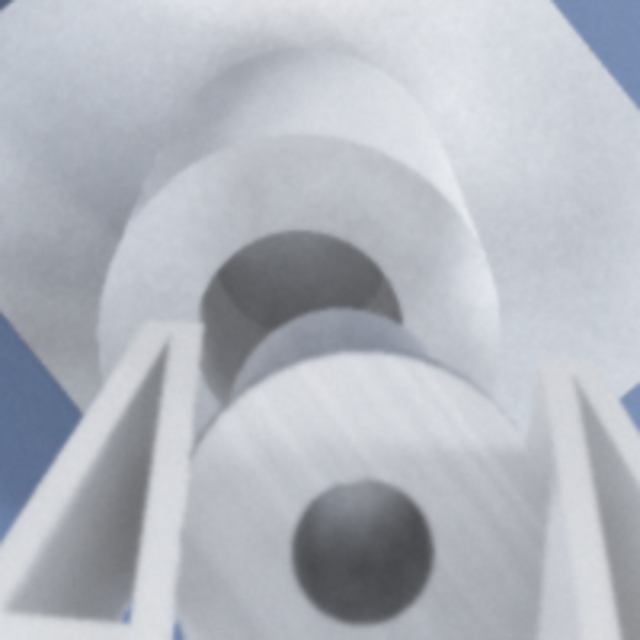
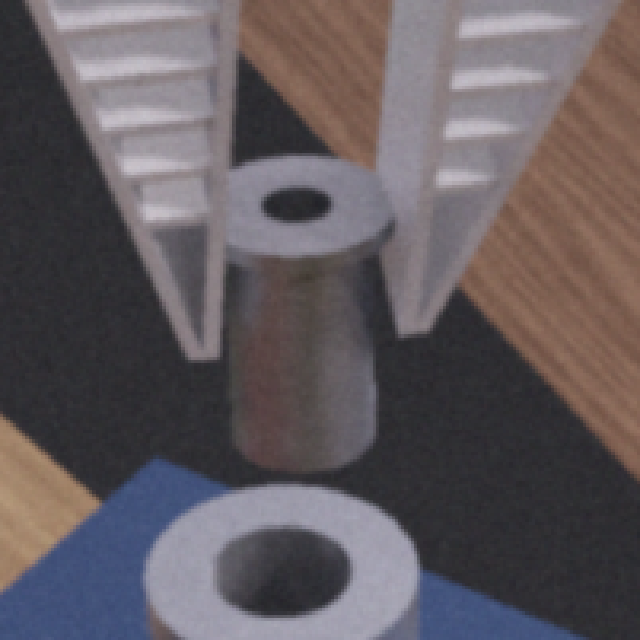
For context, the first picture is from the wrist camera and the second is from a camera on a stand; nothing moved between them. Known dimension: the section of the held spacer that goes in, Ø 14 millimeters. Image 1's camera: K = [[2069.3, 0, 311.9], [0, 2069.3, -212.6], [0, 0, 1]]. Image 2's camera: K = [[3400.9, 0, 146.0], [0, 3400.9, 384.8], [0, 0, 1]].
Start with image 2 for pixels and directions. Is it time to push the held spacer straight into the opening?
Not yet. Swing the held spacer's back end 4.1 degrees closer to the camera, pivoting on its tip. Shift the held spacer 3 mm left. Then guide it straight in.
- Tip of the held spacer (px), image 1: [341, 425]
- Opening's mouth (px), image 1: [299, 335]
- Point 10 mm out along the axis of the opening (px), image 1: [298, 375]
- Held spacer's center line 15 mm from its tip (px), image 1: [352, 491]
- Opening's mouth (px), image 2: [281, 571]
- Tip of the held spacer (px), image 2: [303, 432]
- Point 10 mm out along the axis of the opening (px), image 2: [278, 495]
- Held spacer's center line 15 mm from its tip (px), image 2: [299, 304]
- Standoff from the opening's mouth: 18 mm
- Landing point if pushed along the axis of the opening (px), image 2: [308, 571]
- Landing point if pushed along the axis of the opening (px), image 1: [337, 346]
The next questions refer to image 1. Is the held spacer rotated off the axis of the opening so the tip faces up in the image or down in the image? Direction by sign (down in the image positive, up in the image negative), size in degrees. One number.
+3.9
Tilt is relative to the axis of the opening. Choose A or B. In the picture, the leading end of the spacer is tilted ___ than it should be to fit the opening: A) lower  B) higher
A
